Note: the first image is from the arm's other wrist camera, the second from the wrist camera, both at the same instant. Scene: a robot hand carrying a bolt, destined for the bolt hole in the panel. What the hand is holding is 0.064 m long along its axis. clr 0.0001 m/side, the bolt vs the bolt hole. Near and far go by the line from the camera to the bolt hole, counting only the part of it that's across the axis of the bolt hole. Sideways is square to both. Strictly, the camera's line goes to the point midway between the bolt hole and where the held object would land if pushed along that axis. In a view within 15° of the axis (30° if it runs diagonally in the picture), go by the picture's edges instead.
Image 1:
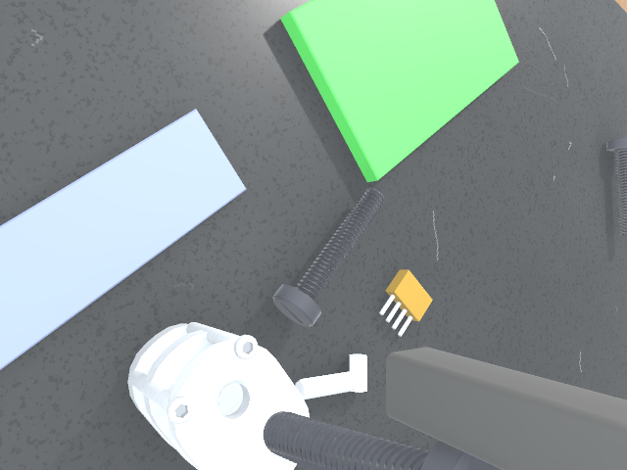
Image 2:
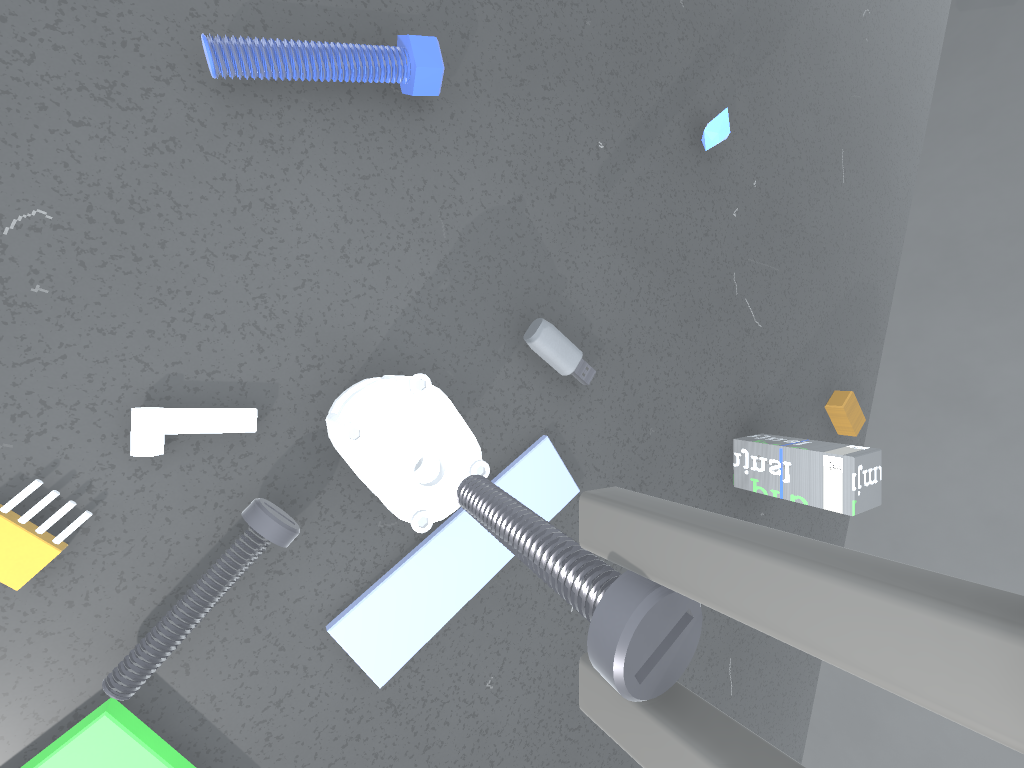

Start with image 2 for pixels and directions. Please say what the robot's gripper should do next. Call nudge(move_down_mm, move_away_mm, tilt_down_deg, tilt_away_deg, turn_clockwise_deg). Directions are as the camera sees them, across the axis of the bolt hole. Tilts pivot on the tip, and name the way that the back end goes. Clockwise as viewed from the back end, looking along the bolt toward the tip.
nudge(0.9, -1.4, -5, -6, 0)

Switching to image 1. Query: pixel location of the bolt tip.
(280, 432)

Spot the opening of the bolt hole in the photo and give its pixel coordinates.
(235, 402)

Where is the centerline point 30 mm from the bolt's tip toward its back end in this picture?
(353, 458)

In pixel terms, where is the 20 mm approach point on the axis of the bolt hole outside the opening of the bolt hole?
(270, 421)

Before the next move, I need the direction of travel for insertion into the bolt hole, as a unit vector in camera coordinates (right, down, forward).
[-0.55, 0.03, 0.83]

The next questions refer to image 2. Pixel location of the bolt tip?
(472, 491)

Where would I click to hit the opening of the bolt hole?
(431, 471)

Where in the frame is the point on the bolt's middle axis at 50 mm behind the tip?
(599, 592)

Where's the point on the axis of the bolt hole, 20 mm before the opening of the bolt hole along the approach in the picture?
(454, 485)

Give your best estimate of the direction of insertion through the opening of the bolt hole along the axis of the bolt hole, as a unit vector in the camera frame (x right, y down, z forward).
[-0.48, -0.03, 0.87]

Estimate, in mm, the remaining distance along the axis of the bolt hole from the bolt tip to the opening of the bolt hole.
28.3 mm

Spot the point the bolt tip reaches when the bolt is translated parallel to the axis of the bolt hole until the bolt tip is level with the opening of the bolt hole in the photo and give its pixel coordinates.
(436, 470)

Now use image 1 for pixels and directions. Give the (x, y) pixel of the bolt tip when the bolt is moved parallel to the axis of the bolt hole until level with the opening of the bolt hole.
(230, 403)

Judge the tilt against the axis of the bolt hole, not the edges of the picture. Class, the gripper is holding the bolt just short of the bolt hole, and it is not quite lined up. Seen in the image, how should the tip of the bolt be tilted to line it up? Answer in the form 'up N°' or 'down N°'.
up 5°

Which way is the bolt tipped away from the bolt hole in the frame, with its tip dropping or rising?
dropping
